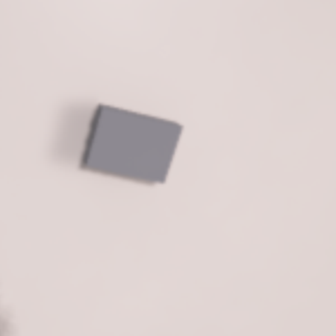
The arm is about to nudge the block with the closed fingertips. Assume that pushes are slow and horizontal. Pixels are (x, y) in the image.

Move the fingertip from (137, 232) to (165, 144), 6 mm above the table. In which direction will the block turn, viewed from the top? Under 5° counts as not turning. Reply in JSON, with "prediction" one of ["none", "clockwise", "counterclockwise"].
{"prediction": "counterclockwise"}
